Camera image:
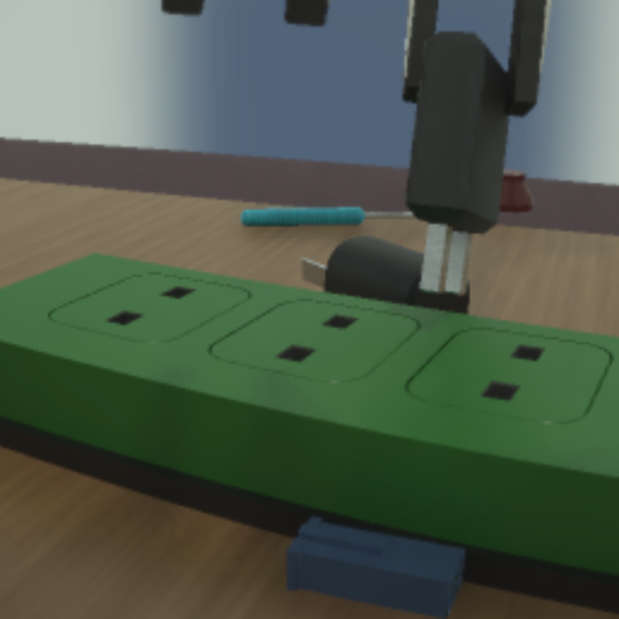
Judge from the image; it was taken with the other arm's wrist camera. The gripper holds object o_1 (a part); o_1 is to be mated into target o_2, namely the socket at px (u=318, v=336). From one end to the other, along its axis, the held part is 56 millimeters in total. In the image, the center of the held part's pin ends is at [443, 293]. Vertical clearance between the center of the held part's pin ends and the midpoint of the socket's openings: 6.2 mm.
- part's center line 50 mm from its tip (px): [470, 76]
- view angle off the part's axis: 89 degrees
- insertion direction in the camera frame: [-0.01, 0.98, 0.20]
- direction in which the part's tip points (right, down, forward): [-0.14, 0.99, -0.07]
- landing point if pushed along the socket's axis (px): [442, 319]
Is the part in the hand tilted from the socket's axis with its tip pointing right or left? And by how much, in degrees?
left, 5 degrees
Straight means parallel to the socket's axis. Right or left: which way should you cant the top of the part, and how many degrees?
Left, 5 degrees
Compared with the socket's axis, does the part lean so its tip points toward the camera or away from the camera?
toward
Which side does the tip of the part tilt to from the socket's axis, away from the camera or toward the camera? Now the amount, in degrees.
toward, 16 degrees
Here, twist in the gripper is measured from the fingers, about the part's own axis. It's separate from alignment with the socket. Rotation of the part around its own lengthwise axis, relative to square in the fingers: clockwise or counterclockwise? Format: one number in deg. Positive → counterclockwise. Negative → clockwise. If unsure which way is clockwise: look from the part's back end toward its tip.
-17
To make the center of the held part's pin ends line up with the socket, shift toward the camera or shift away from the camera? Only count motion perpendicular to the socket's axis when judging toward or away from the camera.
toward
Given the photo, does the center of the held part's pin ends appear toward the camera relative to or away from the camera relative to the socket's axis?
away
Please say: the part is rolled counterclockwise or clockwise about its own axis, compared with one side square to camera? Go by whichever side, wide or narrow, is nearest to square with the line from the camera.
clockwise
